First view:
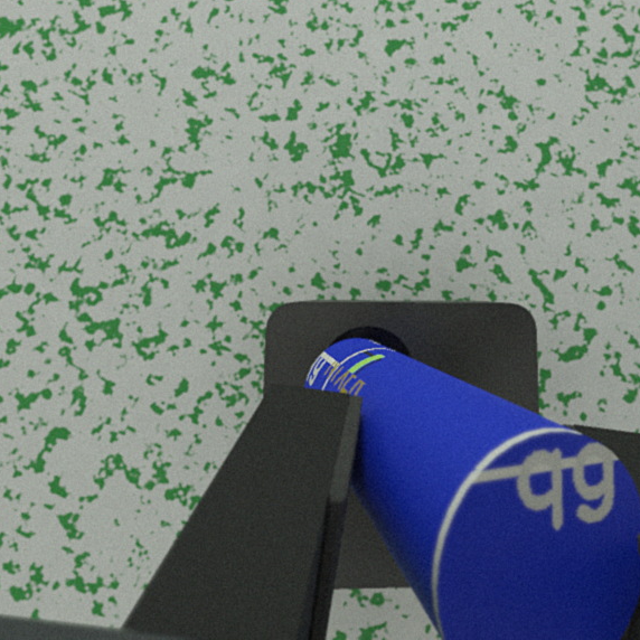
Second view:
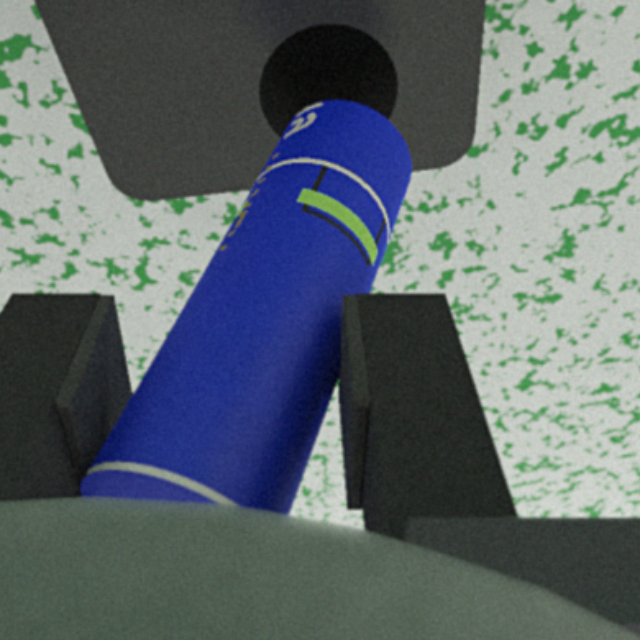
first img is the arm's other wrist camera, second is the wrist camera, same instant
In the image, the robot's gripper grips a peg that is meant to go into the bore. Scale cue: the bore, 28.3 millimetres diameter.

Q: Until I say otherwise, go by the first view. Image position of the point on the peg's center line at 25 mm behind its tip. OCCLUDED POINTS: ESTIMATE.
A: [386, 417]
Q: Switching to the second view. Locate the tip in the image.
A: [345, 163]
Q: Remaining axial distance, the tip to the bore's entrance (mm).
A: 23.5 mm
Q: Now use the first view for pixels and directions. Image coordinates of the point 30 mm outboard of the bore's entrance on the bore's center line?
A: [363, 396]
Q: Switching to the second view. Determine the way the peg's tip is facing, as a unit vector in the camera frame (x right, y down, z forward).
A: [0.31, -0.76, 0.57]
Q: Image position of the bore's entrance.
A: [328, 94]
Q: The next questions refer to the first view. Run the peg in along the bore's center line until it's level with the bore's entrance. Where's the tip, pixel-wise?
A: [359, 372]
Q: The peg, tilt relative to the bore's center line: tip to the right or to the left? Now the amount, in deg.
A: left, 18 degrees
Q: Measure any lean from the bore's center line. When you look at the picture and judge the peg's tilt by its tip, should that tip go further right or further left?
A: The tip should go further right.
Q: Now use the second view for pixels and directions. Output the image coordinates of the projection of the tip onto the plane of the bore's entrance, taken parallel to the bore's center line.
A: [340, 94]
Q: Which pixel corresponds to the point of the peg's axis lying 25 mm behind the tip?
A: [303, 253]
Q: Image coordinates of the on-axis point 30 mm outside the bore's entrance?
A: [333, 185]
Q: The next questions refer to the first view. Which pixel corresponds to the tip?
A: [354, 388]
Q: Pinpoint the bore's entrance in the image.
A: [367, 374]
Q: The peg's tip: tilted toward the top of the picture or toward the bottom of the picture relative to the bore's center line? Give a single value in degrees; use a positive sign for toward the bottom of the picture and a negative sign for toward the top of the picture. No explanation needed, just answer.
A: -2
